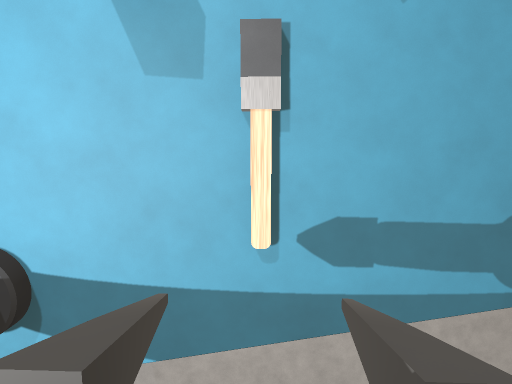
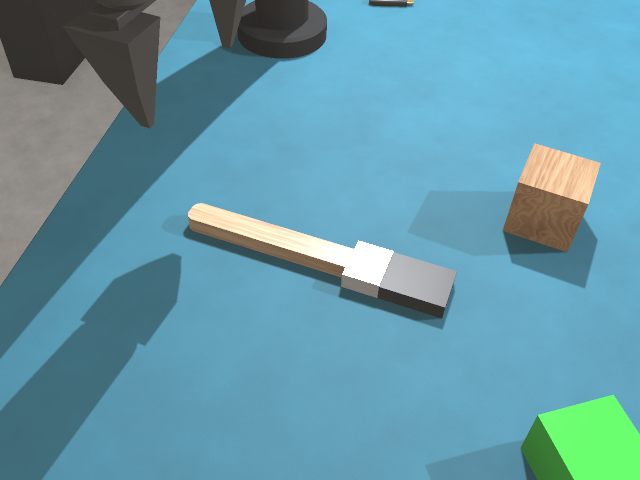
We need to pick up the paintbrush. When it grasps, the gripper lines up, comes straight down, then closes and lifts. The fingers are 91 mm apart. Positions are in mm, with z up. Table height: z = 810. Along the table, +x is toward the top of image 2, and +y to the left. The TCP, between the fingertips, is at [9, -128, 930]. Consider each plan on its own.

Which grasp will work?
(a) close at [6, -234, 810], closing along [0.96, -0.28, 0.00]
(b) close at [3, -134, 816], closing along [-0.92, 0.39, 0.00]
(b)

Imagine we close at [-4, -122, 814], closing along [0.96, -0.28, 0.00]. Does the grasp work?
Yes.

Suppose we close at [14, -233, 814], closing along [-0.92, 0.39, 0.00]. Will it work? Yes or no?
No

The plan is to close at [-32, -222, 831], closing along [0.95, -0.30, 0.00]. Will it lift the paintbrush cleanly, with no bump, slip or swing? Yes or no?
No

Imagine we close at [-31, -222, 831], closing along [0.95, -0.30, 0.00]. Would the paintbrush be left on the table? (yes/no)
yes

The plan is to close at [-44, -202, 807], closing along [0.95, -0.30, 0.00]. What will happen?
A finger hits the table on the way in.
